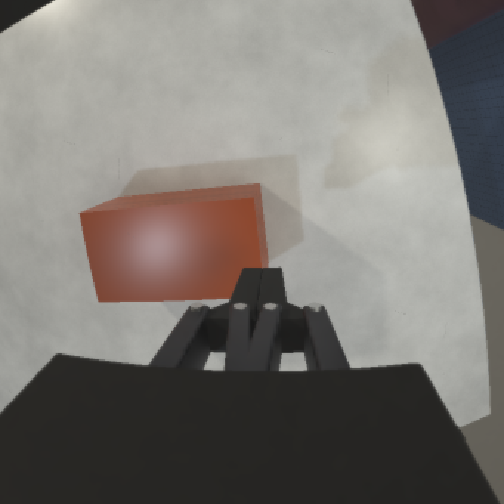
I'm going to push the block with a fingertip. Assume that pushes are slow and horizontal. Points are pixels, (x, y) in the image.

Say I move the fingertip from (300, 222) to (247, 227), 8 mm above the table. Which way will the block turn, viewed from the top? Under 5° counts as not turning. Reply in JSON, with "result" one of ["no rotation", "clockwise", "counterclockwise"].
{"result": "no rotation"}
